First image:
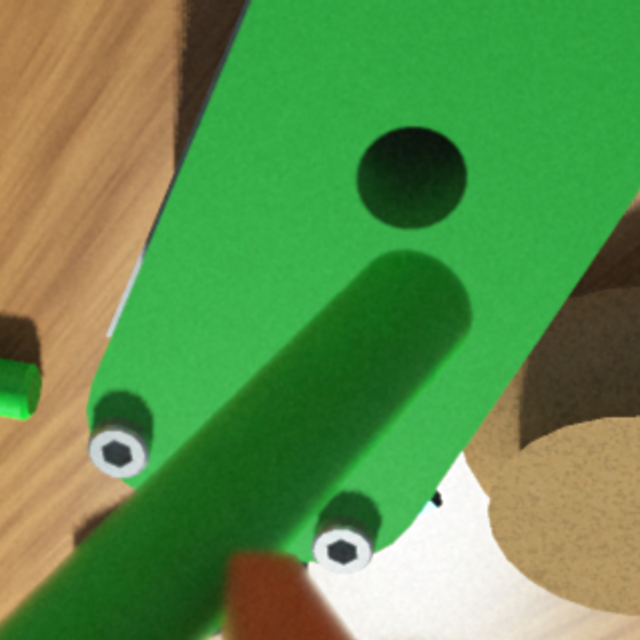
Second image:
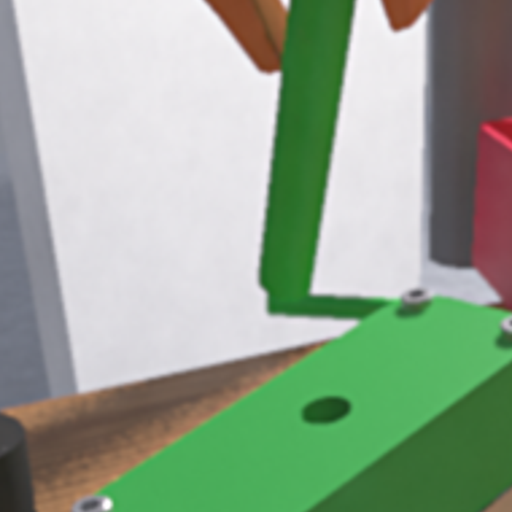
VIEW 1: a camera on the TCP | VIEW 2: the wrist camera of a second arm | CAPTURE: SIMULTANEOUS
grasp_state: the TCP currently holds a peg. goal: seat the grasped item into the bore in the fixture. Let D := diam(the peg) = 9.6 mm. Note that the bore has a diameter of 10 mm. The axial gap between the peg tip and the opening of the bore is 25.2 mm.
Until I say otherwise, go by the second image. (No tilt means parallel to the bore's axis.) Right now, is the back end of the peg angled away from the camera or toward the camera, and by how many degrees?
Toward the camera, 10 degrees
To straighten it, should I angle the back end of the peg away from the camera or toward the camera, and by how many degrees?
Away from the camera, 10 degrees
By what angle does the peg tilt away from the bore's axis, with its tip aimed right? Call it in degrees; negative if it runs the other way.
-18
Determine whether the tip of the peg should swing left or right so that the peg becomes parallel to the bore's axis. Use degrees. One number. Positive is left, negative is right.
-18
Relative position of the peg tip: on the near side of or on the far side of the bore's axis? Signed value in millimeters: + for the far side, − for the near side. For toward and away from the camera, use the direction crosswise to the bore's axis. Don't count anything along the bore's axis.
-0.4
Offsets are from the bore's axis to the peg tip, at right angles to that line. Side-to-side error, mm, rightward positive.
-2.9 mm
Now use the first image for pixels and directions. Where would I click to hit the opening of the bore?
(411, 179)
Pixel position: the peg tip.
(418, 302)
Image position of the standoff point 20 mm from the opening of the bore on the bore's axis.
(391, 287)
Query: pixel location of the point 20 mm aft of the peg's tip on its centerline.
(295, 432)
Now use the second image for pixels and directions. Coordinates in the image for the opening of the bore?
(326, 410)
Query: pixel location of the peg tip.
(283, 287)
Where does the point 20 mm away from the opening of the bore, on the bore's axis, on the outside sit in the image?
(305, 311)
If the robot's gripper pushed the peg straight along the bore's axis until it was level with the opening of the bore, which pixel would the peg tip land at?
(311, 414)
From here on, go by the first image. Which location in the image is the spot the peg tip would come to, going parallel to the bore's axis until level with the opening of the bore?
(439, 162)
